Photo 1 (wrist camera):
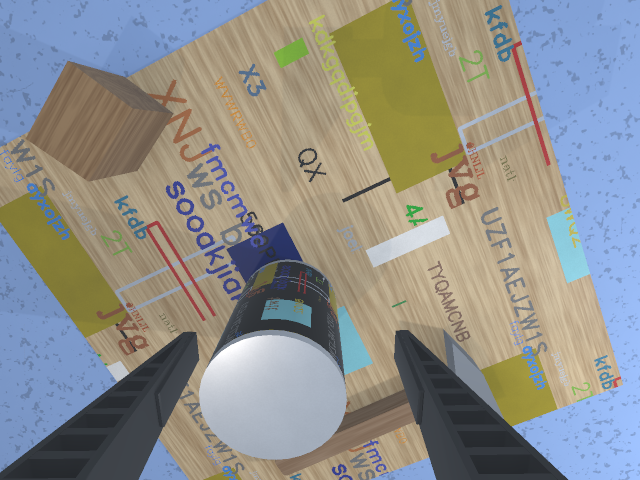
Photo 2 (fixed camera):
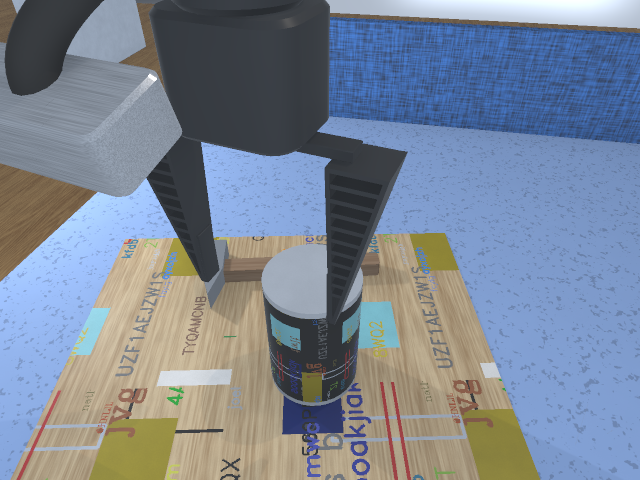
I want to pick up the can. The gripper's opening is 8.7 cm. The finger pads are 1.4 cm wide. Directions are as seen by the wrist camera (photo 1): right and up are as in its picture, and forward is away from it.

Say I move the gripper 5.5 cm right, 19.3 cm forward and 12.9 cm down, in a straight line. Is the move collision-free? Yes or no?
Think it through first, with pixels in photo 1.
Path of the gripper's tip: [296, 344] to [366, 424]
Height above the table: 12.2 cm to -2.7 cm
After 1.9 cm, a finger hits the can at [215, 370].
Answer: No

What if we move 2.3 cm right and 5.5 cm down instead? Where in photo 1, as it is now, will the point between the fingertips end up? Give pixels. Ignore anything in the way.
[349, 468]

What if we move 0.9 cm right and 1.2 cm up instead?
[316, 316]

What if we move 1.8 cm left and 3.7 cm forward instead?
[267, 325]

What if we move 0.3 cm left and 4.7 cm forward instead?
[297, 321]

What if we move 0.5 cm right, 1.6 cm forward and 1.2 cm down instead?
[308, 359]

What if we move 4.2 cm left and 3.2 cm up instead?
[202, 271]

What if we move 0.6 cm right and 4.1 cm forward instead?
[312, 324]

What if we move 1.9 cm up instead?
[296, 302]
